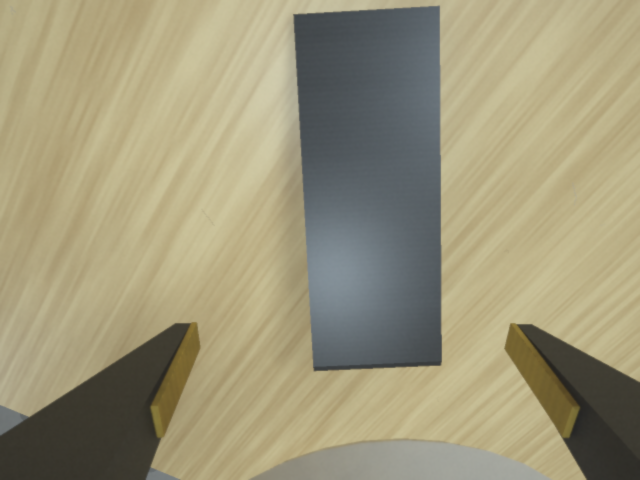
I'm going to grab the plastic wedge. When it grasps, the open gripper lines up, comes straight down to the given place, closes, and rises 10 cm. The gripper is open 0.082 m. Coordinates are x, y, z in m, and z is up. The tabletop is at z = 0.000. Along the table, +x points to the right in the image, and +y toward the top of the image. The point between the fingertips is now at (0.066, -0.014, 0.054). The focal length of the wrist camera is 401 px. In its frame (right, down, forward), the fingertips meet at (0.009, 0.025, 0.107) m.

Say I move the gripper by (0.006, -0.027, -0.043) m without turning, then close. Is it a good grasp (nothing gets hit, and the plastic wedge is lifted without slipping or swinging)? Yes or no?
Yes

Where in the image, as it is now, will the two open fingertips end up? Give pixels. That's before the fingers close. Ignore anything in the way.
(252, 322) and (461, 323)

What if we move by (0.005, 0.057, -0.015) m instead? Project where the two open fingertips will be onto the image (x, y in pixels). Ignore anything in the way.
(208, 103) and (543, 106)

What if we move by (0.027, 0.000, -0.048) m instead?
(306, 255) and (523, 256)

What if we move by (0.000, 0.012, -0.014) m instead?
(207, 268) and (493, 269)

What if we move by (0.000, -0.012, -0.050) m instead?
(237, 281) and (446, 281)

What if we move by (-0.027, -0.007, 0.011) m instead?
(81, 385) and (413, 385)

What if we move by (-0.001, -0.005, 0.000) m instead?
(198, 349) and (500, 350)
